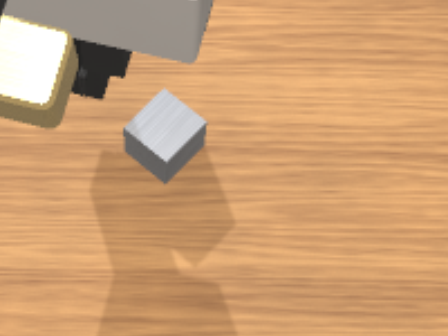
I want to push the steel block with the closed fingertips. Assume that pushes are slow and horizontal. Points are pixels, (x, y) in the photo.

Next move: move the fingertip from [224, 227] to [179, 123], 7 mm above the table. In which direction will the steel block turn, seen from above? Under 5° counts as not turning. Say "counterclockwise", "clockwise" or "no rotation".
counterclockwise
